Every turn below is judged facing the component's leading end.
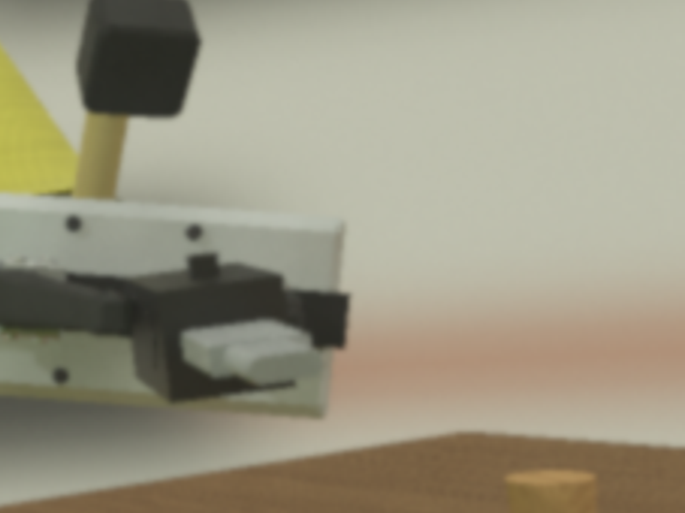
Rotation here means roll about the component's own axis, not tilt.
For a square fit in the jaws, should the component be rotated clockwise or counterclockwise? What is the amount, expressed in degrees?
Clockwise, 12°

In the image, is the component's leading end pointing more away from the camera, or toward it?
Toward
